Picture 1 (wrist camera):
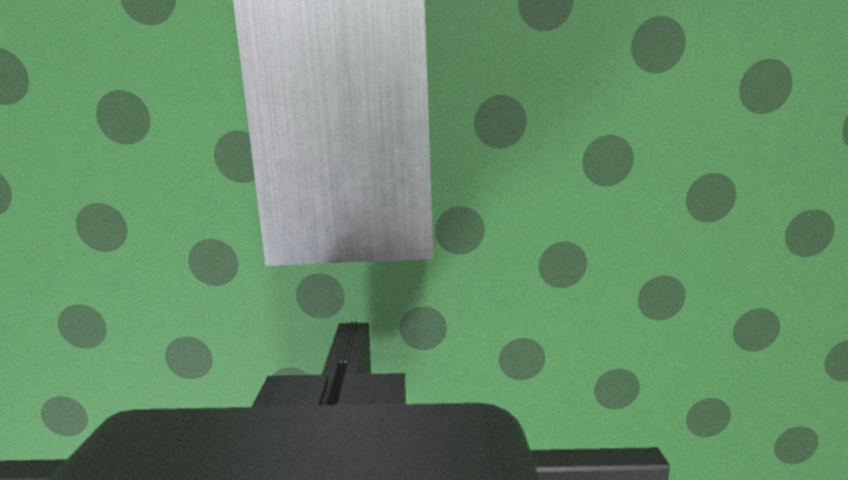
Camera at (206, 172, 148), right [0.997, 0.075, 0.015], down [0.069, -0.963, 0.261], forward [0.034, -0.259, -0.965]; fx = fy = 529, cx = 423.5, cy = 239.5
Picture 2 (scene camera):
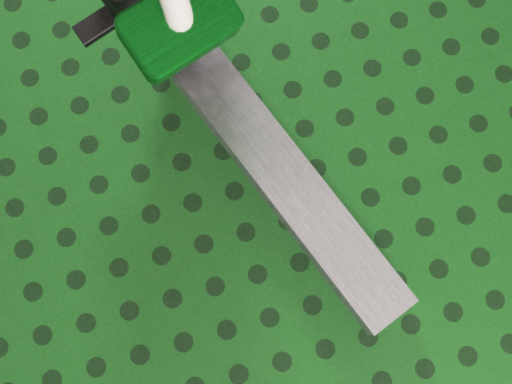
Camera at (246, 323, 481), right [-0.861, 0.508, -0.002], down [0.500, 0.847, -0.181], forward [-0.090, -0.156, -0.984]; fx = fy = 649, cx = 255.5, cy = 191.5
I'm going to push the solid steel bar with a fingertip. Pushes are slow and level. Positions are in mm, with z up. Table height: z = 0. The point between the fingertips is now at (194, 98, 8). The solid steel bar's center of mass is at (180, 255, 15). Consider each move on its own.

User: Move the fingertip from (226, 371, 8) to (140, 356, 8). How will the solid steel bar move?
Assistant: It slides, and turns counterclockwise by about 20° (seen from above).

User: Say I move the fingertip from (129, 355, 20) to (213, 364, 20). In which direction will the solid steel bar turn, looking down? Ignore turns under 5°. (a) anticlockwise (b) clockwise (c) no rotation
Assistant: b

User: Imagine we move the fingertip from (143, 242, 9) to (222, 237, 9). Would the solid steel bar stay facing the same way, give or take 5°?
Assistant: No

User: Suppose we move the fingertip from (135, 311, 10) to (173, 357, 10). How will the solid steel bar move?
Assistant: It slides, and turns clockwise by about 10° (seen from above).

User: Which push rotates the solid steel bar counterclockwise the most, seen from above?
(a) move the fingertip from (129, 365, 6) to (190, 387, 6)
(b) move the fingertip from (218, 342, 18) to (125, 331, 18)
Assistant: (b)

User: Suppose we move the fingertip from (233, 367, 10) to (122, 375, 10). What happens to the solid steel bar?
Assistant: It slides, and turns counterclockwise by about 25° (seen from above).

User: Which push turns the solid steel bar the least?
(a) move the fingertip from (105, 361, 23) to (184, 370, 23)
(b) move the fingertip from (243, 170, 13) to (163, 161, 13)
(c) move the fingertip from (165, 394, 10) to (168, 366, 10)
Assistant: (c)
